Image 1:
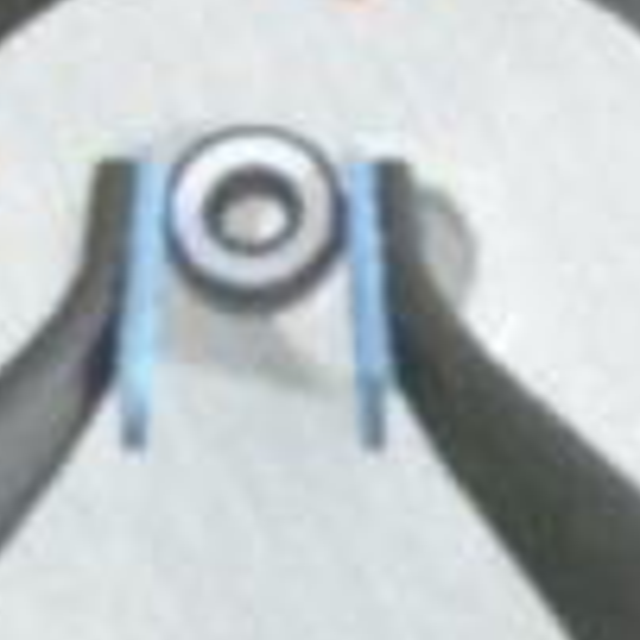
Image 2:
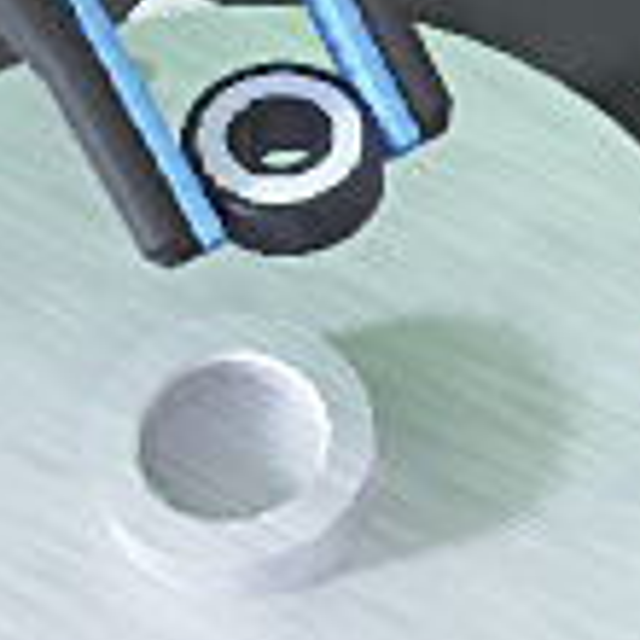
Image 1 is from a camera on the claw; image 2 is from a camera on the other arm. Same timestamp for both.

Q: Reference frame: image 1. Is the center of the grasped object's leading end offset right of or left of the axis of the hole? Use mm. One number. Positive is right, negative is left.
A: -14

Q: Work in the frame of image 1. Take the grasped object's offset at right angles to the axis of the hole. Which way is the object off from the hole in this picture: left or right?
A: left

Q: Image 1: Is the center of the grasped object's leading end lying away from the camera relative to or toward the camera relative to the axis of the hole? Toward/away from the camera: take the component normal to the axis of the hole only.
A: Toward

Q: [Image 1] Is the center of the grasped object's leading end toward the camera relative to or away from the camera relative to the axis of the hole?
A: Toward
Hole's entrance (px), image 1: x=390, y=253
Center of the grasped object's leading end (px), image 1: x=254, y=230
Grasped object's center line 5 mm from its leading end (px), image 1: x=252, y=211
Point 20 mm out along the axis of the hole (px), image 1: x=399, y=178
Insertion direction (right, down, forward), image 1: [0.02, 0.51, 0.86]
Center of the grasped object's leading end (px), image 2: x=288, y=178
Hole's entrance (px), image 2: x=230, y=435
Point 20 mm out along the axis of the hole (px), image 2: x=193, y=326
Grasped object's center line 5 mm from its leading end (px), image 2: x=281, y=141
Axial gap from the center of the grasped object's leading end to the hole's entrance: 24 mm
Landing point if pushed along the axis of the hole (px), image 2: x=318, y=323
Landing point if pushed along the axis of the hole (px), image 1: x=258, y=316

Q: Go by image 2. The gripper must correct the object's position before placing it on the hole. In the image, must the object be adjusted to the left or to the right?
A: To the left

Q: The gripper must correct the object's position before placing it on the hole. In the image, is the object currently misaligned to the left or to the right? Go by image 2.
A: To the right

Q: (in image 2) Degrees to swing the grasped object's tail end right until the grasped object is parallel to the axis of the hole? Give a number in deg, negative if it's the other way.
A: -1
